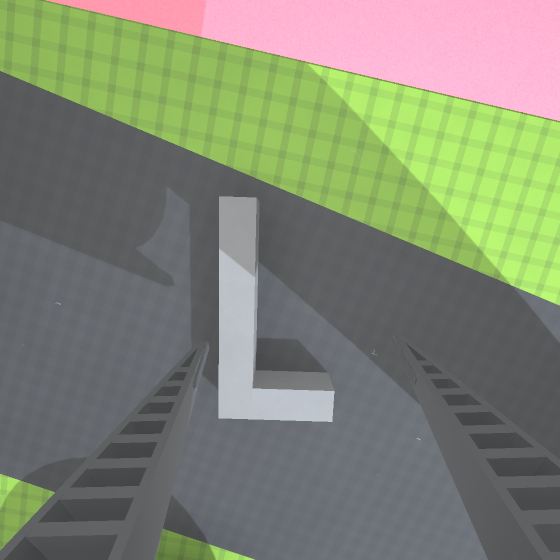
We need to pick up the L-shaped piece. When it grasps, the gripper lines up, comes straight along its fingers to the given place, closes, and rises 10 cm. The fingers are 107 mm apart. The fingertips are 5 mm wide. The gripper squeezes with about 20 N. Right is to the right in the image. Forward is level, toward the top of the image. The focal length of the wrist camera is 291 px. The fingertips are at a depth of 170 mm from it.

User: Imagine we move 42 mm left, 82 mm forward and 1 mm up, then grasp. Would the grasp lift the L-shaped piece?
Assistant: No
